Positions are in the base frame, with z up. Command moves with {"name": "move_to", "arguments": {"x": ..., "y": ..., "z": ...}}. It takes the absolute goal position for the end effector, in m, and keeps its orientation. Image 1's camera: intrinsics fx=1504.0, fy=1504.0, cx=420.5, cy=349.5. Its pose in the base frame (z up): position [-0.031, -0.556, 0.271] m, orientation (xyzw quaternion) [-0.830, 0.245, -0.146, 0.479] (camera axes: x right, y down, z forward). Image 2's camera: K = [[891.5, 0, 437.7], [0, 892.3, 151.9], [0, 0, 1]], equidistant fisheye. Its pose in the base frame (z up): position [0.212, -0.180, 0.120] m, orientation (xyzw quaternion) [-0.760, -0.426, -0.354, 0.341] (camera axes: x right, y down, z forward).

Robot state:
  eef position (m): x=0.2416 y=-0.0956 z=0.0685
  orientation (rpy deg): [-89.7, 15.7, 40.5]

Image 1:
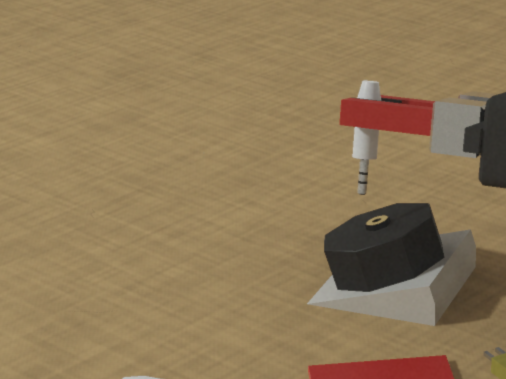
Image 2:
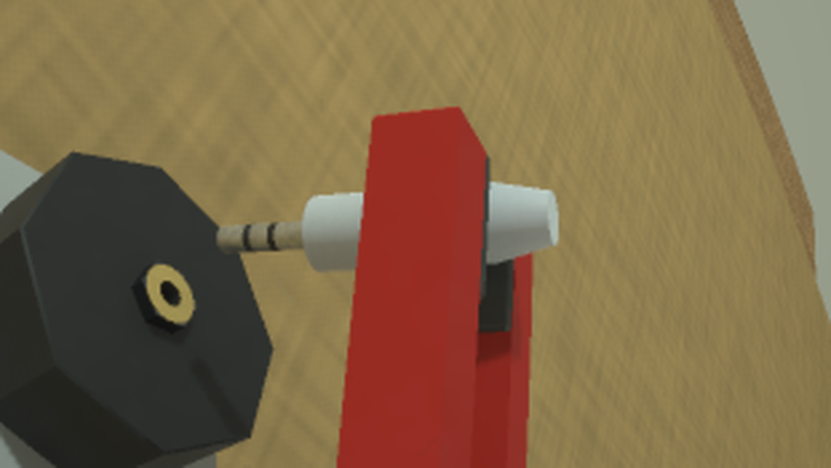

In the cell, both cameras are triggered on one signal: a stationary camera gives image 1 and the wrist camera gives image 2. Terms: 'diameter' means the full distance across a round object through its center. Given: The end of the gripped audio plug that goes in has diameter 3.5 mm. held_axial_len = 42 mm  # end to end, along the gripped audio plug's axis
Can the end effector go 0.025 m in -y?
{"name": "move_to", "arguments": {"x": 0.2416, "y": -0.1206, "z": 0.0685}}
